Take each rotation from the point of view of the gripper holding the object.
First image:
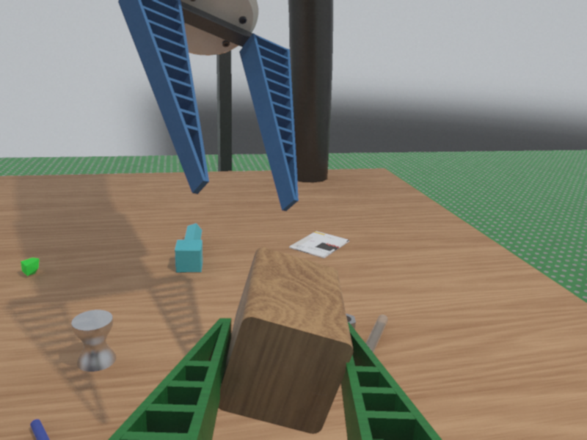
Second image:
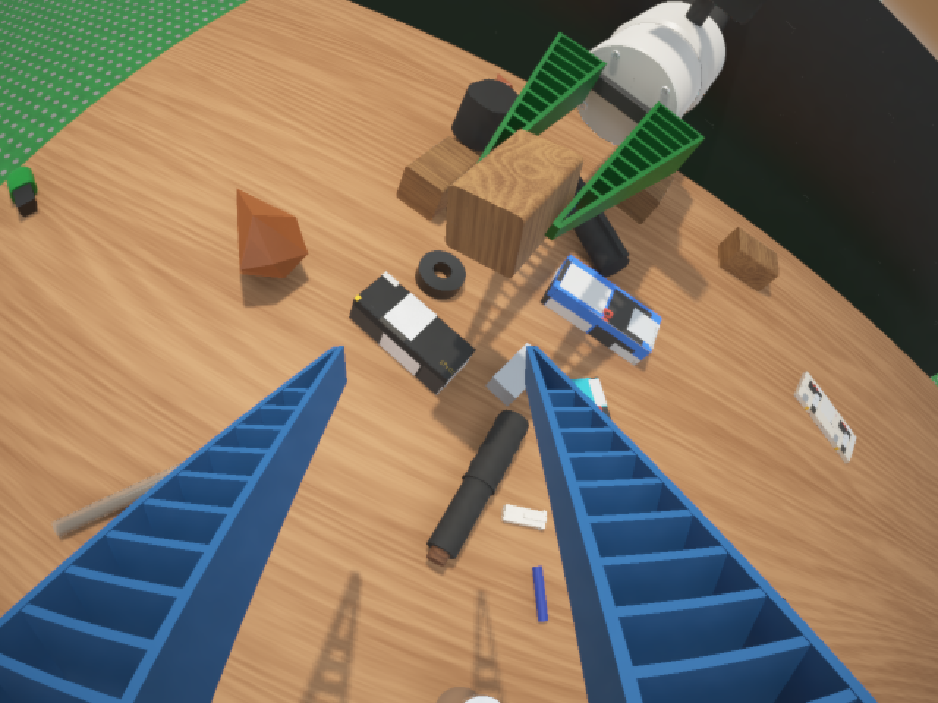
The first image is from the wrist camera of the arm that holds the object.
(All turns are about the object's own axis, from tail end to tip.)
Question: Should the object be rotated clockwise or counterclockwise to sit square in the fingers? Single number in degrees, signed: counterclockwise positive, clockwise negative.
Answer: 15

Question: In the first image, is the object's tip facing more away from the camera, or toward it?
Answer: away
